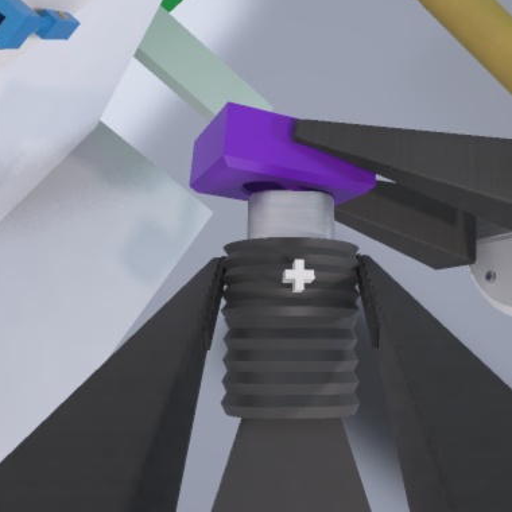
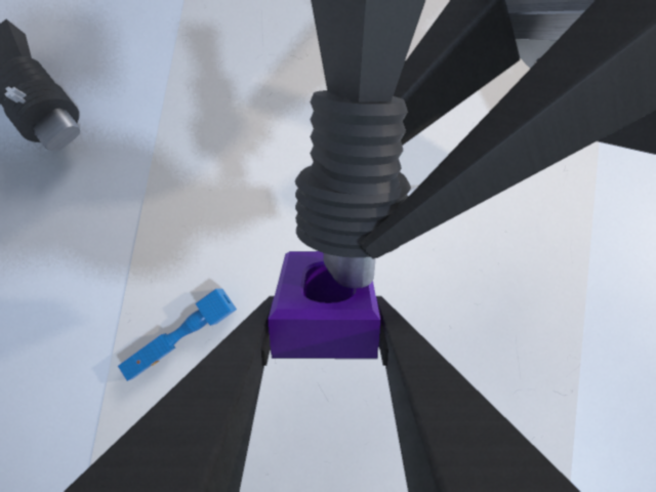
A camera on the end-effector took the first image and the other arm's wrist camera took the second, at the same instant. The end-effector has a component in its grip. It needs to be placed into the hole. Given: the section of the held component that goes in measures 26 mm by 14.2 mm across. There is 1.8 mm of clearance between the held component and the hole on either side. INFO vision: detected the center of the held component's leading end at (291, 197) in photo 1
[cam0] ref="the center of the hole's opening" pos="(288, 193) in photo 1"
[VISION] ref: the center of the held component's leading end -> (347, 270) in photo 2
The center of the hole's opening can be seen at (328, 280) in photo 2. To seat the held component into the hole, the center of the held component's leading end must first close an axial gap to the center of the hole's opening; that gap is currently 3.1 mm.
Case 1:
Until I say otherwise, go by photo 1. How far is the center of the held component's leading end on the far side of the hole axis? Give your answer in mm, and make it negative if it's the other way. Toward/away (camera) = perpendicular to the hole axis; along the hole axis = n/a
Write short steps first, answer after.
Photo 1: tip at (291, 197), hole at (288, 193)
Photo 2: tip at (347, 270), hole at (328, 280)
Let g be the gap along the axis, d the offset away from photo 1's camera, and s the offset to the right in photo 1
s ≈ 1.1 mm
In photo 1 it looks 1.0 mm out along the axis: 0.96 g + 0.27 d = 1.0
In photo 2 it looks 7.1 mm across the axis (right is positive): -0.92 d + 0.39 s = 7.1
Solving: g = 3.1 mm, d = -7.3 mm
Answer: -7.3
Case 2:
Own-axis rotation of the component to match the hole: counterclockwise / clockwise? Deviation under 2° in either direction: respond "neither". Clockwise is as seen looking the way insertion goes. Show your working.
Across its tip, its midline runs from (250, 196) to (331, 198)
Matched to the hole, that would run from (253, 192) to (326, 201)
So it's rolled about 20° counterclockwise
Answer: clockwise
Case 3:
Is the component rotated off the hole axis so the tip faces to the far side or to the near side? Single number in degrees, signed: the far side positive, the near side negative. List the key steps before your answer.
If it were straight, the component would be seen about 74° from end-on
It's seen about 74° from end-on
Its tail end leans 74 - 74 = 0°
Answer: 0
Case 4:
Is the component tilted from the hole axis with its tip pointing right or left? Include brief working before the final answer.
Tip at (291, 197)
50 mm back along its center line: (290, 372)
If it were straight, that would be at (281, 371)
The difference has a component of 9.3 px right
At about 3.63 px/mm, that's 9.3 / 3.63 = 2.6 mm
Its tail end leans asin(2.6 / 50) = 3° that way, so its tip points left
Answer: left
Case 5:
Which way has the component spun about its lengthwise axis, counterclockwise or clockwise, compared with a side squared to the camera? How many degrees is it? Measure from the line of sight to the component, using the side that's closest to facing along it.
clockwise, 4°
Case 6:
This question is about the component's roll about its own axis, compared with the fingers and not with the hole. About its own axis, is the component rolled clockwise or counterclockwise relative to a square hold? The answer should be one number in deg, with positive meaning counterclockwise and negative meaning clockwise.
-5
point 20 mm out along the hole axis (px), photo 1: (284, 256)
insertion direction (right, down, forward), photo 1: [0.05, -0.96, 0.28]
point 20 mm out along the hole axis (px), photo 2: (328, 229)
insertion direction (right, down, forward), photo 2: [0.00, 0.91, 0.41]
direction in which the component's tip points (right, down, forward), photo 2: [-0.02, 0.89, 0.45]
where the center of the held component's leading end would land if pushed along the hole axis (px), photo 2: (347, 277)
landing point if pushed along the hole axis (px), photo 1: (291, 187)
